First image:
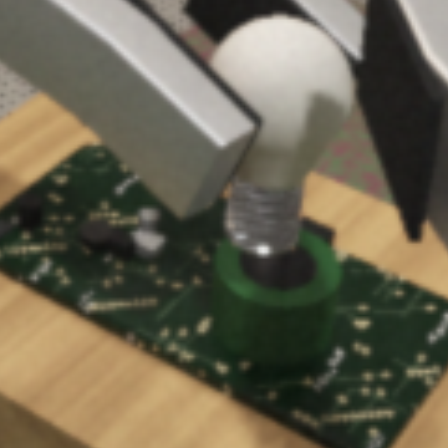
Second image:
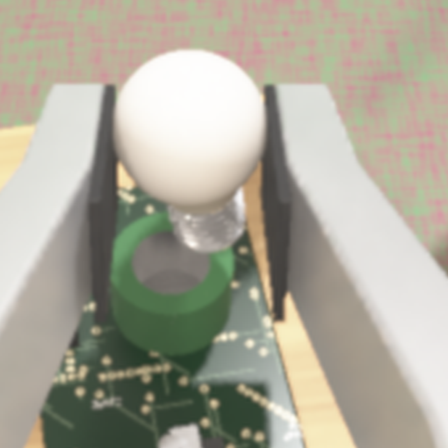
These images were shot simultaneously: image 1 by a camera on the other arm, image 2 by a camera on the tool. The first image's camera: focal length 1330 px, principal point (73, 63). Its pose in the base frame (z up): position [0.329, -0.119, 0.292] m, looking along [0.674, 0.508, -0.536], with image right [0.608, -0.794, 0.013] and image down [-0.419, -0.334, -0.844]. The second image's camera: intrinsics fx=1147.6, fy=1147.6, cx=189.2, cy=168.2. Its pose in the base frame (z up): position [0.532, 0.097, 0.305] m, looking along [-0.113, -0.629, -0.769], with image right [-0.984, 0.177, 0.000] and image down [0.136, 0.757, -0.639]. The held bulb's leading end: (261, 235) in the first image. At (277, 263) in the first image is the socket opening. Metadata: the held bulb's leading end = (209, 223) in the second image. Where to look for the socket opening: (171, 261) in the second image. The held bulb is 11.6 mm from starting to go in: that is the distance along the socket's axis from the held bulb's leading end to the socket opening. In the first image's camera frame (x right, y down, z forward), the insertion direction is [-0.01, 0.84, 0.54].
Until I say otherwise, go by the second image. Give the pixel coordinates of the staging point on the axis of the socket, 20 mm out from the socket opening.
(169, 198)

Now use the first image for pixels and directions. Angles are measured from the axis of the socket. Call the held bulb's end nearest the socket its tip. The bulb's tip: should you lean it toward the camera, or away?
away

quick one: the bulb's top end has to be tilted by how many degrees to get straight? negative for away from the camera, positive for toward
+9°

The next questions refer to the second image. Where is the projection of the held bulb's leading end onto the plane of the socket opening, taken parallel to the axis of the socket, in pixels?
(208, 258)

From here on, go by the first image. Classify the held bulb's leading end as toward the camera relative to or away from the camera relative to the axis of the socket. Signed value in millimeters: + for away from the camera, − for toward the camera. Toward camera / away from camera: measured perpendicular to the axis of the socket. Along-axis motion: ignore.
-6.4

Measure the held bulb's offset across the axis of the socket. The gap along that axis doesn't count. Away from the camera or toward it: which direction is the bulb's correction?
Away from the camera.

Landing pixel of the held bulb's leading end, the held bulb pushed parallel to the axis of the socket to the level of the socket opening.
(255, 282)

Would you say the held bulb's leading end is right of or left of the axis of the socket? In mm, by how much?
left, 3.8 mm

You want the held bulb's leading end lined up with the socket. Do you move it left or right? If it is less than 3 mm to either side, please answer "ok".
right

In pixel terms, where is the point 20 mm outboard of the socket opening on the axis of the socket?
(288, 182)

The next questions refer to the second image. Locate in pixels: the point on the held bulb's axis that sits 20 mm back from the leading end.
(196, 162)

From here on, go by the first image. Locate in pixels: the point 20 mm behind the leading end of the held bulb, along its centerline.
(272, 140)

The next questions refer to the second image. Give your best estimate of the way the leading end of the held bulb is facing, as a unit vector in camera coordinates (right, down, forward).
[0.12, 0.57, 0.82]

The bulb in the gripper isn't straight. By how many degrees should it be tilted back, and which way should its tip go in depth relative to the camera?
5°, tip toward the camera

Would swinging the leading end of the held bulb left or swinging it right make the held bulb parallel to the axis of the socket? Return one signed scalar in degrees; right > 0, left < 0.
-7

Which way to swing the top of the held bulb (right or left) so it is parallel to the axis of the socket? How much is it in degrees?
right, 7°

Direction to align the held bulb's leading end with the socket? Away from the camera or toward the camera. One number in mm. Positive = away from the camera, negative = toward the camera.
-0.7
